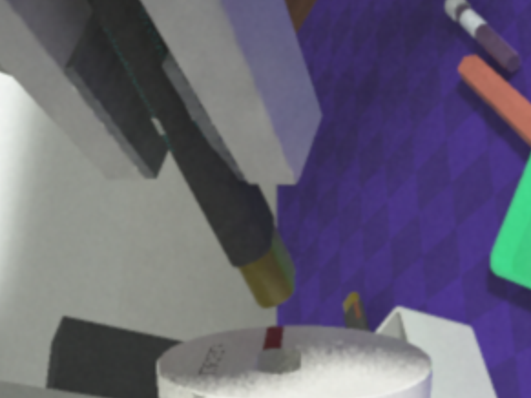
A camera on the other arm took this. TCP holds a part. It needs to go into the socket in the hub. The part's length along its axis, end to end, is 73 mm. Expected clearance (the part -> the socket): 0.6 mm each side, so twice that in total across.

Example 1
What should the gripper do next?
Swing the part's rear end 25 degrees right and 14 degrees farther from the camera, pivoting on its leading end. Twist it 4 degrees counterclockwise, as seen from its rear end. Shift the part 2.0 mm closer to the camera. Then slide it straight in.
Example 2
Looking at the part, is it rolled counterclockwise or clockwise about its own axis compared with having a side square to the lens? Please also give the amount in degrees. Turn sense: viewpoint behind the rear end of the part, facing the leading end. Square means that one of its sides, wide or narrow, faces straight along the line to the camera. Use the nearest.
Clockwise, 14 degrees
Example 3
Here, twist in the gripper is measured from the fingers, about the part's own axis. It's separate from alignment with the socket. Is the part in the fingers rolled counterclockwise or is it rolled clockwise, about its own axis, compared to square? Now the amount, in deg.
Counterclockwise, 25 degrees
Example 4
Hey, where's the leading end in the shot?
(277, 286)
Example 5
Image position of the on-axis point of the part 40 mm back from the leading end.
(153, 43)
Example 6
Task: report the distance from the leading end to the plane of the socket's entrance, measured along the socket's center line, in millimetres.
12.3 mm
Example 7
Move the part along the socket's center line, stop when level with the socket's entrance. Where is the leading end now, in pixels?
(278, 357)
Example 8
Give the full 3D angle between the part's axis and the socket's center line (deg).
28 degrees
